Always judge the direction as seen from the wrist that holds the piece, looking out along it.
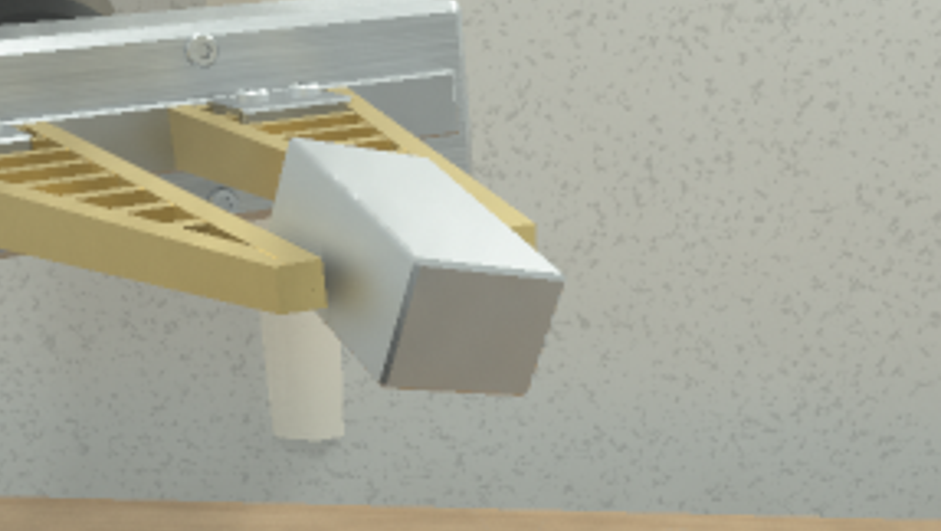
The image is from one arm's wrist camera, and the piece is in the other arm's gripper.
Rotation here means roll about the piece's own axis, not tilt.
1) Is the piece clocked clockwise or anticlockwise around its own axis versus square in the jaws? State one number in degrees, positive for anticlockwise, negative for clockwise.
+16
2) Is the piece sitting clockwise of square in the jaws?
no
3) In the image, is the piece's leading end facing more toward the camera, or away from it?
toward
